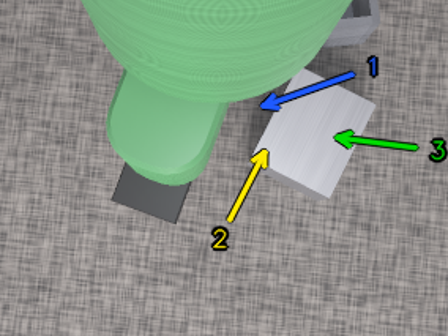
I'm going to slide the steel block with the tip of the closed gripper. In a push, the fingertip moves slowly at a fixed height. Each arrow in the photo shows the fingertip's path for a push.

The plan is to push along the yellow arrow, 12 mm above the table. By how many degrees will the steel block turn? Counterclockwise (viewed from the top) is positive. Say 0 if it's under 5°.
-15
